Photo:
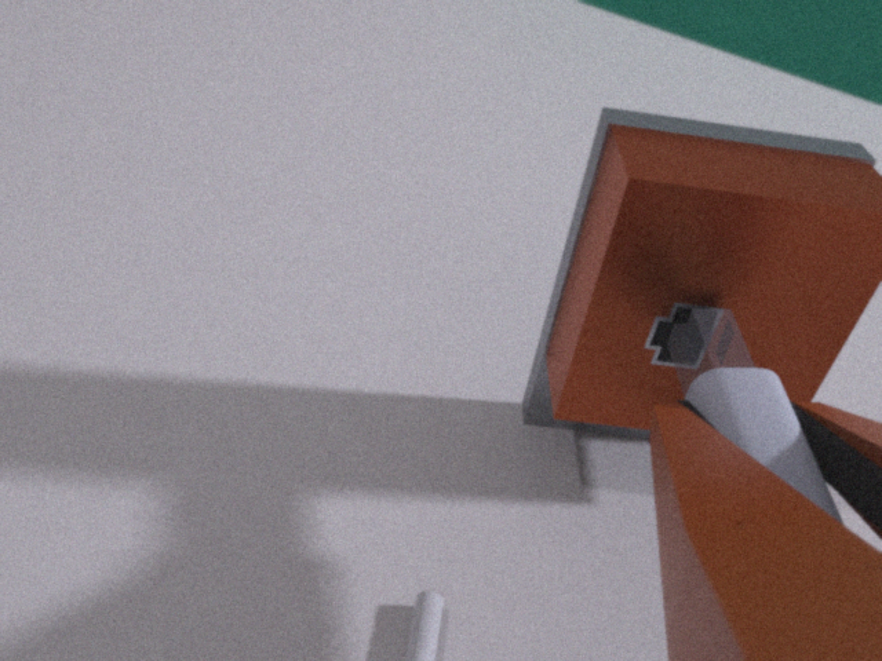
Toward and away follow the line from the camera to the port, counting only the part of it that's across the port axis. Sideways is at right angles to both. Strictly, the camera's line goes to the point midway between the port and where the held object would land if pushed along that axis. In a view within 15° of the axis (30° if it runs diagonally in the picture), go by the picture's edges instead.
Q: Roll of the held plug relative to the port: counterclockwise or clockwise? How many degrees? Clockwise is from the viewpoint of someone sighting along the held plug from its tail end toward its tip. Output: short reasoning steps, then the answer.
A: Across its tip, its midline runs from [676, 333] to [727, 333]
Matched to the port, that would run from [677, 331] to [726, 335]
So it's rolled about 6° counterclockwise
=> Counterclockwise, 6°
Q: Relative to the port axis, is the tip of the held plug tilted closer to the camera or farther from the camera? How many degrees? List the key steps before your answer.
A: Tip at [702, 333]
20 mm back along its center line: [735, 423]
If it were straight, that would be at [732, 414]
The difference has a component of 10.1 px farther from the camera
At about 4.55 px/mm, that's 10.1 / 4.55 = 2.2 mm
Its tail end leans asin(2.2 / 20) = 6° that way, so its tip points closer to the camera
=> Closer, 6°
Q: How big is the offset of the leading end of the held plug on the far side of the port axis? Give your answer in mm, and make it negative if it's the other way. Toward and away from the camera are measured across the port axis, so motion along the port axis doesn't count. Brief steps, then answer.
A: Tip at [702, 333], port at [686, 337]
Gap along the axis ≈ 1.8 mm
Pushed straight in, it lands at [699, 326]
Its miss has a component of 5.6 px closer to the camera
Scale that way ≈ 4.36 px/mm
Offset = 5.6 / 4.36 = 1.3 mm
=> -1.3
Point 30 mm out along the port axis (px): [731, 465]
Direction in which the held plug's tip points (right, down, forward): [-0.02, -0.69, 0.72]
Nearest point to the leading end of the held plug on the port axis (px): [688, 343]
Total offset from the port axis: 3.0 mm
